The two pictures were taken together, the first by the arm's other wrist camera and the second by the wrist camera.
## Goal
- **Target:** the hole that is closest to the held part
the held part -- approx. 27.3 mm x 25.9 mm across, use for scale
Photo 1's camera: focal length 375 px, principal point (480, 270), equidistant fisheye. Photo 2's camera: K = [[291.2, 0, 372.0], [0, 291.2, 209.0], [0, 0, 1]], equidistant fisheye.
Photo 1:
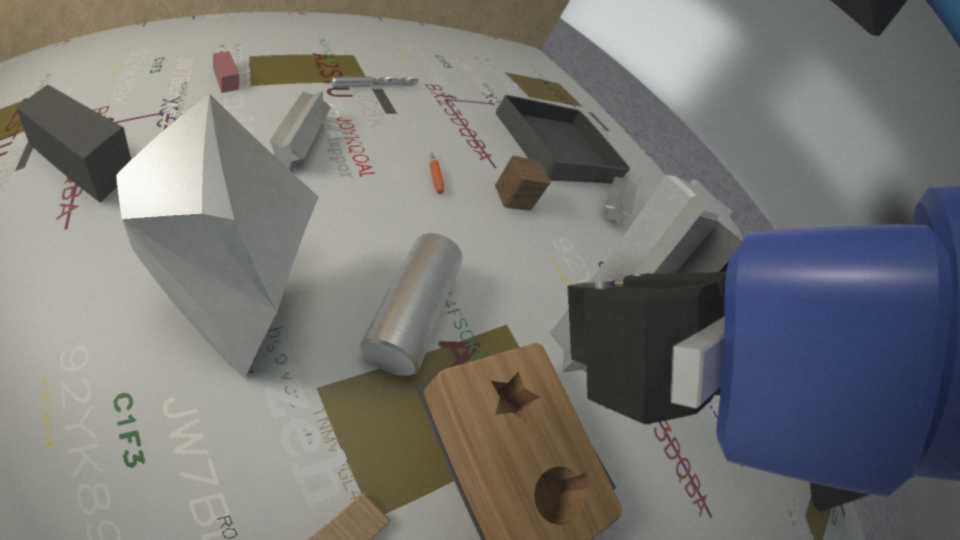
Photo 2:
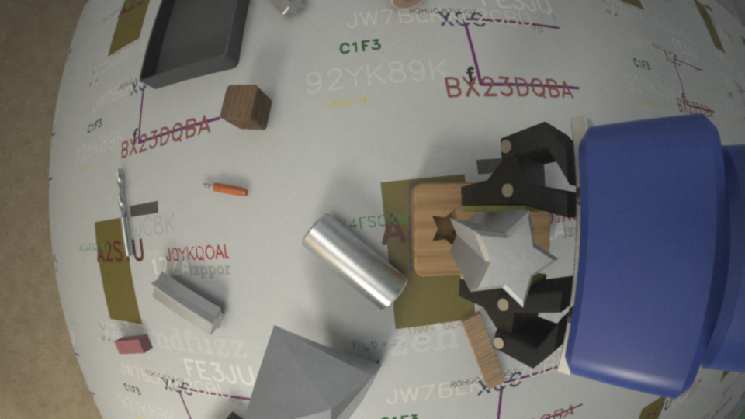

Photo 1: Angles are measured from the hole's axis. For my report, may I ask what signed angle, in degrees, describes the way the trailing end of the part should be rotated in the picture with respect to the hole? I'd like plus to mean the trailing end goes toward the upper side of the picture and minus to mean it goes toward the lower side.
-8°
